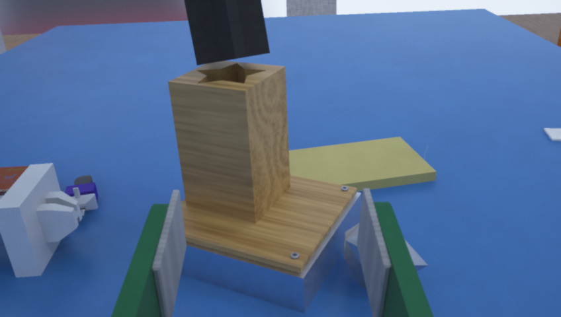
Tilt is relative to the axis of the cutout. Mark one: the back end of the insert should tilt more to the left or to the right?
right
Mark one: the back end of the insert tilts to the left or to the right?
left
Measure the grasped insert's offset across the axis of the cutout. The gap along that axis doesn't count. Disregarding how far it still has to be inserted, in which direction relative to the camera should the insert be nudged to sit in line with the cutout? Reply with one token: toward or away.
toward
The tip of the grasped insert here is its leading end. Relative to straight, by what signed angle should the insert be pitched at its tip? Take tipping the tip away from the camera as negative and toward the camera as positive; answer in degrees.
-14.4°
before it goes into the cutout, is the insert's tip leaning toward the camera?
yes
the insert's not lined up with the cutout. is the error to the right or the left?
to the right
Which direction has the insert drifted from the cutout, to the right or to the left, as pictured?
It has drifted to the right.
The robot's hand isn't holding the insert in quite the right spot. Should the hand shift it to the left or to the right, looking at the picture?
It should shift it to the left.
